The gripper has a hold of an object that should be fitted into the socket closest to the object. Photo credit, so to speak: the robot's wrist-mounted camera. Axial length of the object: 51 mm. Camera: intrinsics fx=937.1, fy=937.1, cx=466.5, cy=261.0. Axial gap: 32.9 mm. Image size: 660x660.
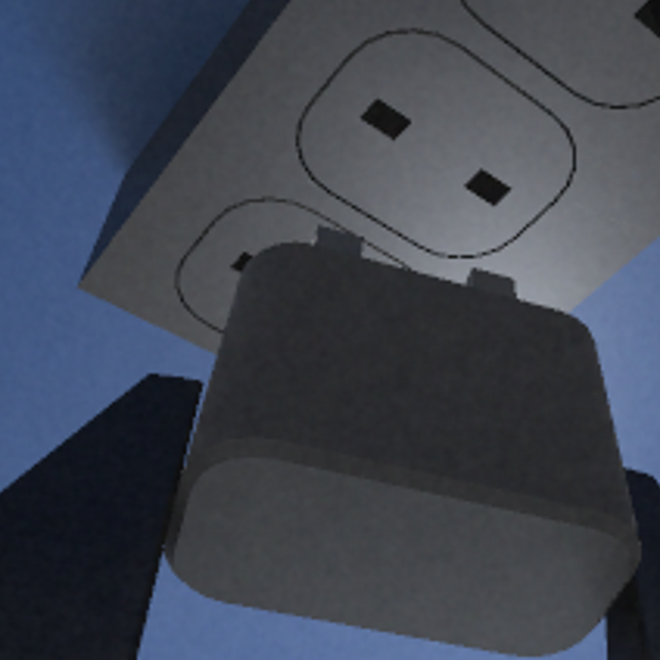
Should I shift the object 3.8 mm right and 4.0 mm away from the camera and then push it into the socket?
No. Tilt the object's back end 6 deg away from the camera, pivoting on its tip. Turn it 20 deg clockwise, as seen from its back end. Then make that move, and push it straight in.
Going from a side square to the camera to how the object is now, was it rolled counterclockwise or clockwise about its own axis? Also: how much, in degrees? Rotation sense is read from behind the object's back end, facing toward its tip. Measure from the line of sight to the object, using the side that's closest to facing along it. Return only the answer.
16 deg clockwise
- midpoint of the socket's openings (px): (438, 154)
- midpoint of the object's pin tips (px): (414, 261)
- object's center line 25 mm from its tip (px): (410, 381)
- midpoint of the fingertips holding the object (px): (412, 433)
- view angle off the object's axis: 34 deg
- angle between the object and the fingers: 12 deg
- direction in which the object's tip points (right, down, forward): [-0.03, -0.56, 0.83]
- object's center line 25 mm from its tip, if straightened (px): (412, 397)
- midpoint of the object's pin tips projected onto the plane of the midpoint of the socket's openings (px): (415, 134)
